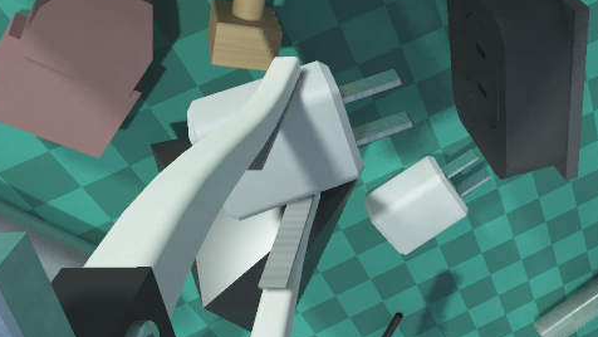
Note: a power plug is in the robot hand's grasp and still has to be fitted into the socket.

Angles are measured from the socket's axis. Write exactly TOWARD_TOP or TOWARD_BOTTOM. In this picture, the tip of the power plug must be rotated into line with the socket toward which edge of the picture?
TOWARD_BOTTOM
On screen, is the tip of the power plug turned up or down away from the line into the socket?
up
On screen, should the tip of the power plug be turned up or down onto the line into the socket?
down
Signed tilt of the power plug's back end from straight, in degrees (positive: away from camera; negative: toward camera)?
+3°
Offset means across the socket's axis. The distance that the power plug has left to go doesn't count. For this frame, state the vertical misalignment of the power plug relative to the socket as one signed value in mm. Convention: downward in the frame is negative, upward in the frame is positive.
-2.3 mm
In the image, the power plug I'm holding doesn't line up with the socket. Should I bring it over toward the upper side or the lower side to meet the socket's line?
upper
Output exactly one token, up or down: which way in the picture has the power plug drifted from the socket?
down
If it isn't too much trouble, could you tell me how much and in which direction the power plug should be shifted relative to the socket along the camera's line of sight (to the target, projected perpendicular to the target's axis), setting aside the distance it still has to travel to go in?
15.4 mm away from the camera
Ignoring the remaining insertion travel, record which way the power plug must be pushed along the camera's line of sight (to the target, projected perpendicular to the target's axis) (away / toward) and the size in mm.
Away, 15.4 mm
